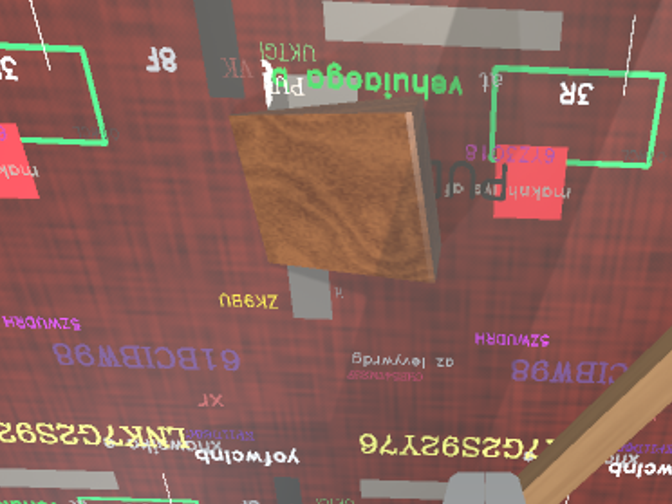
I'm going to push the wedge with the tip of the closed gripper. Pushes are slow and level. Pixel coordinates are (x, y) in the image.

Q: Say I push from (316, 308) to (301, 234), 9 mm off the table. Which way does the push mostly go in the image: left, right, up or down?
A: up

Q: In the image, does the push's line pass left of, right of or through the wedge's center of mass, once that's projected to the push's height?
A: Left of it

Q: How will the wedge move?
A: It slides, and turns clockwise by about 15° (seen from above).
